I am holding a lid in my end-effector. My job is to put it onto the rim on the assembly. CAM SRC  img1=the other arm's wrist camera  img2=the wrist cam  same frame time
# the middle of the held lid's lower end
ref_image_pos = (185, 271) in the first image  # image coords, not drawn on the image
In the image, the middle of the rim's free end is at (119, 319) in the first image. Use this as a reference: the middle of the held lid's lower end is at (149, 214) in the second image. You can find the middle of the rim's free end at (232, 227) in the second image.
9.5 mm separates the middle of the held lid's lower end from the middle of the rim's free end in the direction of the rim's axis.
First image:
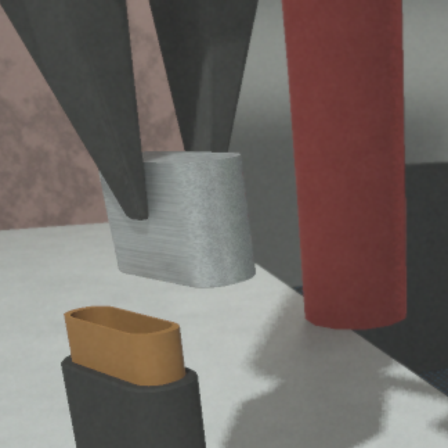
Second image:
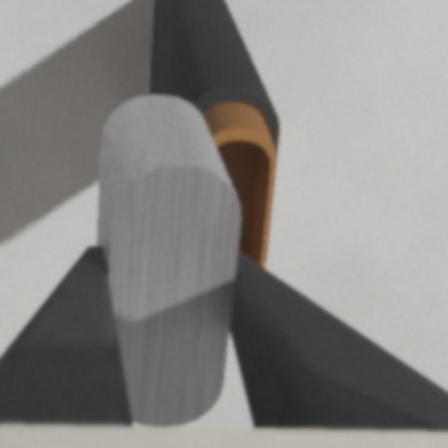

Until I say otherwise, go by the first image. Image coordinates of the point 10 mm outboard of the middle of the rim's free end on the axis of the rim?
(113, 277)
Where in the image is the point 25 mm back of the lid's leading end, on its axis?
(166, 162)
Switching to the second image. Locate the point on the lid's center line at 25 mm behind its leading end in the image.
(168, 299)
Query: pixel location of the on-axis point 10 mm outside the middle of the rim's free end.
(240, 256)
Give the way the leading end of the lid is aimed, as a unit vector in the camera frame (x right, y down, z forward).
[0.02, -0.38, 0.93]
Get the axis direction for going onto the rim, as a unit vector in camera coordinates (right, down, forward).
[0.08, -0.37, 0.92]
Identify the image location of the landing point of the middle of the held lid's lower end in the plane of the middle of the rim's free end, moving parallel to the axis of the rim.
(147, 189)
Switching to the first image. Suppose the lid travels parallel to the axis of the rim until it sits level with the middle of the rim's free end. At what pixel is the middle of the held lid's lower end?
(189, 310)
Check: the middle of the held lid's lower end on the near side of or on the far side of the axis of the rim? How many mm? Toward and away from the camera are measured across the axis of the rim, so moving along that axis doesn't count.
Far side, 2.5 mm
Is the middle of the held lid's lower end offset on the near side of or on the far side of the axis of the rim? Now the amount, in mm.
Far side, 2.5 mm
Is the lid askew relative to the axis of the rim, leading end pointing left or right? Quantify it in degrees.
Right, 3°
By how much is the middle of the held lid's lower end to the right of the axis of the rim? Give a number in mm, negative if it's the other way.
16.3
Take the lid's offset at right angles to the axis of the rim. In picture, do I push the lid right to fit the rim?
No
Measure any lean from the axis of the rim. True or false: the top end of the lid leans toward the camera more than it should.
True
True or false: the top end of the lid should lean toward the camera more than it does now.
False
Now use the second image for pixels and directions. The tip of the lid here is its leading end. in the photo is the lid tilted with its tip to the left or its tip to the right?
left
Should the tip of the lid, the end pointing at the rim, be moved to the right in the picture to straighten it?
Yes
